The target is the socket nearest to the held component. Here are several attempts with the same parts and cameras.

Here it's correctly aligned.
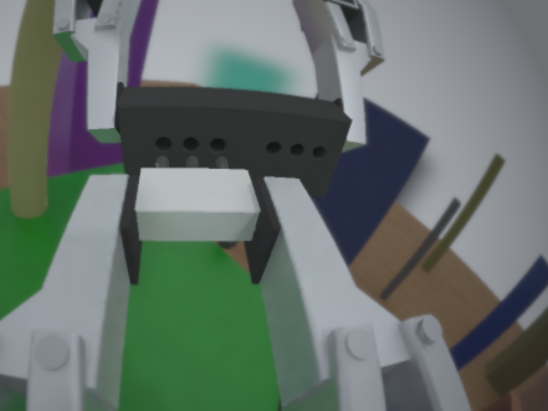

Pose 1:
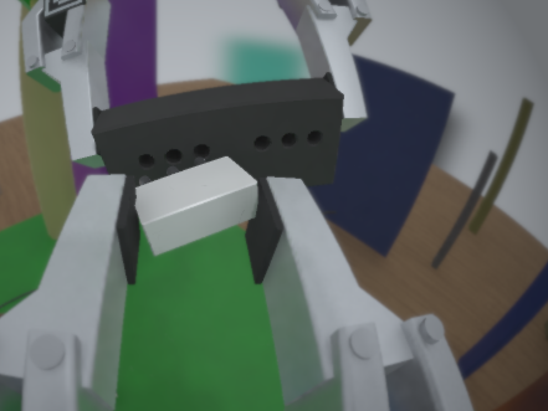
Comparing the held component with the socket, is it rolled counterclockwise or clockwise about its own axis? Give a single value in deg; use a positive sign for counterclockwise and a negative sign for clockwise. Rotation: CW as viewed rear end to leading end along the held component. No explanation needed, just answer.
0.4

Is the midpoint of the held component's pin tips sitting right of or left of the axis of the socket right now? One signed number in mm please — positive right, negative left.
-0.5

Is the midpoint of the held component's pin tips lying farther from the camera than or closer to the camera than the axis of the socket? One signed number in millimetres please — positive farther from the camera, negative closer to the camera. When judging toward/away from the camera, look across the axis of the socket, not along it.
1.8

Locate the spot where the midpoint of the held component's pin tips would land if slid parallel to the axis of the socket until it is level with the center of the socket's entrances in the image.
(172, 162)

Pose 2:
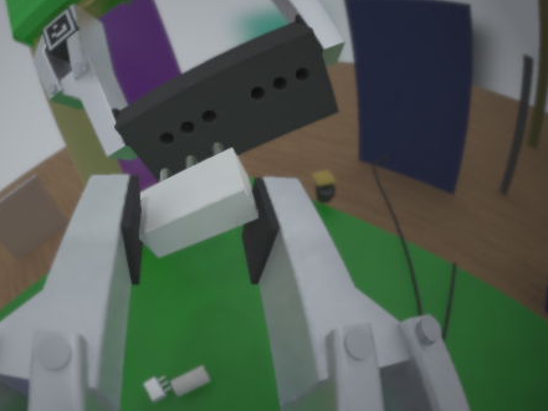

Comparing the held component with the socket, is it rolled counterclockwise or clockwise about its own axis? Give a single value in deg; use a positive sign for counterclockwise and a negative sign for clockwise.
0.0

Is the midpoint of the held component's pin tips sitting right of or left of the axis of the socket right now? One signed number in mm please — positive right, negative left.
0.1

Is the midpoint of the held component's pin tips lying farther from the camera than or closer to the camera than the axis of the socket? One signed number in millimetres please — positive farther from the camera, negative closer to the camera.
-0.5

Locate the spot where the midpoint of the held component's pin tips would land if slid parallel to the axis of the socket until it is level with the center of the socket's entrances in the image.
(187, 127)

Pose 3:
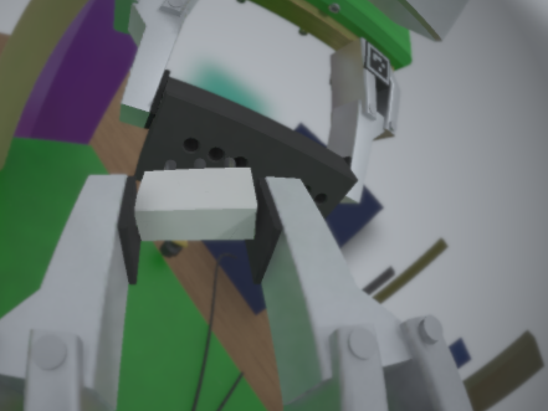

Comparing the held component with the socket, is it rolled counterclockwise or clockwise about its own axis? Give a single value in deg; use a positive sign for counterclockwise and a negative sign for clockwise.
27.7

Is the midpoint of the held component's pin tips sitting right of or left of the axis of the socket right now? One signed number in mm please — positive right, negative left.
-4.8

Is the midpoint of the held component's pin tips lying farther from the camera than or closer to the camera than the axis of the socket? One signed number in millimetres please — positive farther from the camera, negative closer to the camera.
-2.4

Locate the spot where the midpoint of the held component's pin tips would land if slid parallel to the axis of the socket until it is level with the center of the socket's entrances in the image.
(199, 149)

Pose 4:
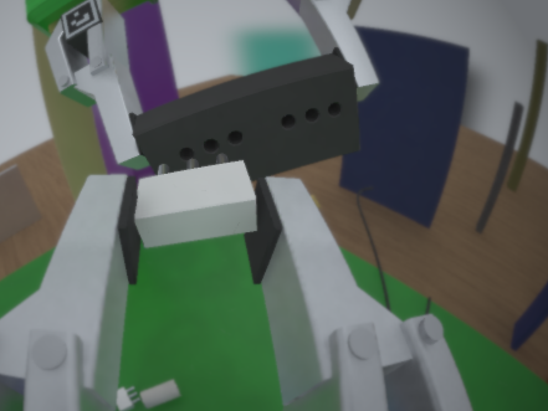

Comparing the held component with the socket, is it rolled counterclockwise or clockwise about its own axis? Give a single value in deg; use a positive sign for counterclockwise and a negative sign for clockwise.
-10.2

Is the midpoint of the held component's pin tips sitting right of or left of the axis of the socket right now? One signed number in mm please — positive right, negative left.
-6.0

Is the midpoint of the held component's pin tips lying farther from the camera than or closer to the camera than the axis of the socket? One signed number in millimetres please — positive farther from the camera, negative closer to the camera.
-2.2

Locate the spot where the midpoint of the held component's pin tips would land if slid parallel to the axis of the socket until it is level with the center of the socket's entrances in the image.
(190, 143)

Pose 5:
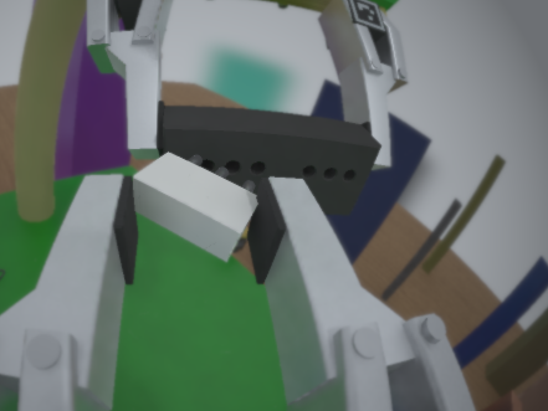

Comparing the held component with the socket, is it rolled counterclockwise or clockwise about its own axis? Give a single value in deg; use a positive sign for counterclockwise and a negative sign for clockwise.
-11.1

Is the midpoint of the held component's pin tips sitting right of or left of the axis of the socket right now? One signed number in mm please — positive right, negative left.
-2.9

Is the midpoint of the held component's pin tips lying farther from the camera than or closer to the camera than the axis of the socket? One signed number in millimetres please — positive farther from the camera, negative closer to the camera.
-4.6

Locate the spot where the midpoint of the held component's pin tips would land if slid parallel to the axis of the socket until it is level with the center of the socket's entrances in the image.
(219, 157)

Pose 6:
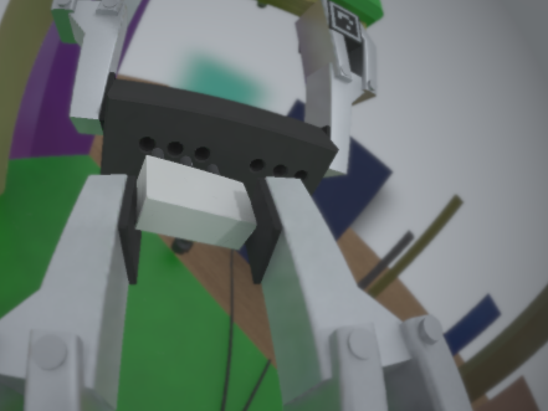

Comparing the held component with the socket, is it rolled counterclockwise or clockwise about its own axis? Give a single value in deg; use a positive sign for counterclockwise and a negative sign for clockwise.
-8.8

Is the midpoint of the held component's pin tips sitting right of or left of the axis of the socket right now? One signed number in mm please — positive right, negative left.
2.7

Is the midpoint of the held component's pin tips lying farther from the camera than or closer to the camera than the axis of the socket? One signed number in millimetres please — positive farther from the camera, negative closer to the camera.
0.9

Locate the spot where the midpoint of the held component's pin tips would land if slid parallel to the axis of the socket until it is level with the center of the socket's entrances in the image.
(184, 151)

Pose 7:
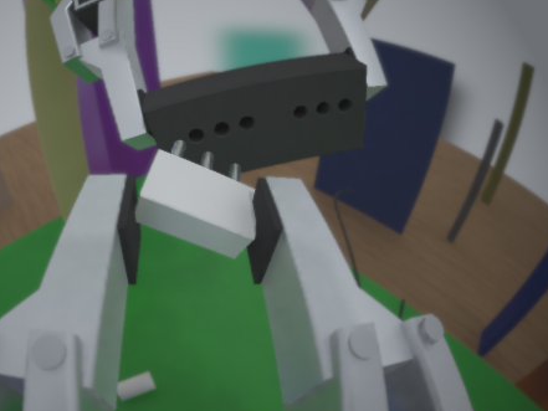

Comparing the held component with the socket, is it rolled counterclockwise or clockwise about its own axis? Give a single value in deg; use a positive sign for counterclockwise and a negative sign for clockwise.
-36.0

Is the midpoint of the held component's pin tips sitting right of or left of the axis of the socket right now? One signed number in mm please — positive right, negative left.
-5.8

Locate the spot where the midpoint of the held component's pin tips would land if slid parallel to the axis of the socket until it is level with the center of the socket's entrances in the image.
(202, 132)
